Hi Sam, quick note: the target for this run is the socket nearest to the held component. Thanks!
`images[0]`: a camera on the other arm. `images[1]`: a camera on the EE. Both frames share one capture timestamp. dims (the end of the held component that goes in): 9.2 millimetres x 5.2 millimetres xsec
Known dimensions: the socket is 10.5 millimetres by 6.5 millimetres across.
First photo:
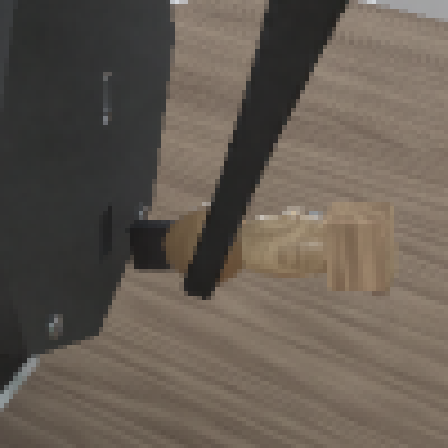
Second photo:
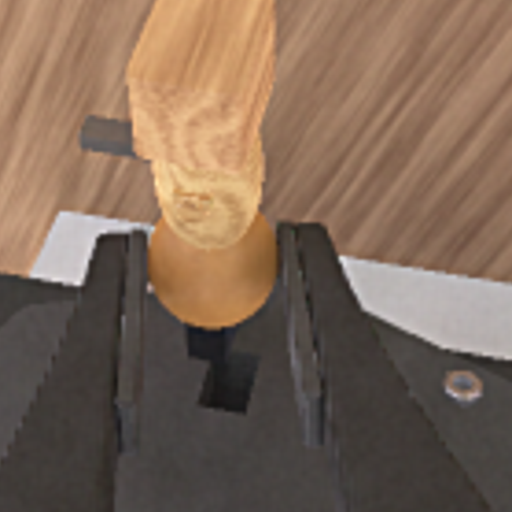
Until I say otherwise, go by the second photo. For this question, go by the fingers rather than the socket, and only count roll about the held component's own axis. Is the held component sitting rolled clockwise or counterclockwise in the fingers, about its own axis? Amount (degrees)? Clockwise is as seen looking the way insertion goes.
clockwise, 17 deg
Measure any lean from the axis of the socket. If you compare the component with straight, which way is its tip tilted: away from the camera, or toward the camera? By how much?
Away from the camera, 8 degrees
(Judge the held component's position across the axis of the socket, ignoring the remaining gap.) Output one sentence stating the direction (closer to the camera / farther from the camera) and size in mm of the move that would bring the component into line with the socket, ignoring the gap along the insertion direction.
Move it 3.2 mm closer to the camera.
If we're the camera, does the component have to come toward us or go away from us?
toward us
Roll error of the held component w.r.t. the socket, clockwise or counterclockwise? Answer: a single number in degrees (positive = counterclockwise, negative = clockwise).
-2
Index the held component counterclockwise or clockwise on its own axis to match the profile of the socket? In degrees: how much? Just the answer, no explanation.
counterclockwise, 2 deg
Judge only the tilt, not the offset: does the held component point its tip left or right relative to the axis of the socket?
right
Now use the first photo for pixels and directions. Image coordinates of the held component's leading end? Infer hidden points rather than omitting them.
(134, 244)
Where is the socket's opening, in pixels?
(106, 233)
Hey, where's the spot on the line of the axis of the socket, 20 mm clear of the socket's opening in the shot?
(200, 247)
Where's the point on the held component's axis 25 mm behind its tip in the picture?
(252, 245)
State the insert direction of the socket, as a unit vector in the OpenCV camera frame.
[-0.97, -0.13, 0.22]
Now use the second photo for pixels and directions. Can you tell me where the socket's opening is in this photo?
(229, 380)
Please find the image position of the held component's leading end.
(216, 334)
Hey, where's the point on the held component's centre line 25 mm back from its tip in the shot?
(210, 211)
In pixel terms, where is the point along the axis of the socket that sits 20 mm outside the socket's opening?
(232, 271)
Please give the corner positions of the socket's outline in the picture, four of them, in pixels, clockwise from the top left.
(214, 346), (261, 355), (245, 414), (196, 405)
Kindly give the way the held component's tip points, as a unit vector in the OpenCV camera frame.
[0.02, 0.66, 0.75]
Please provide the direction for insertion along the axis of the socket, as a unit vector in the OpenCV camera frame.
[-0.02, 0.76, 0.65]
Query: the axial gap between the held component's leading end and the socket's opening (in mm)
5.3 mm
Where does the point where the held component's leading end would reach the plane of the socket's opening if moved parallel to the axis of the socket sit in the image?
(215, 361)
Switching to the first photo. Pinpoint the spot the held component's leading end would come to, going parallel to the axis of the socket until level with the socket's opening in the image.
(110, 240)
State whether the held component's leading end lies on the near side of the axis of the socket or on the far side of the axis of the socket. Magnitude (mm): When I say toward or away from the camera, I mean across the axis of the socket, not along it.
far side, 3.5 mm
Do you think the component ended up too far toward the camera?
No
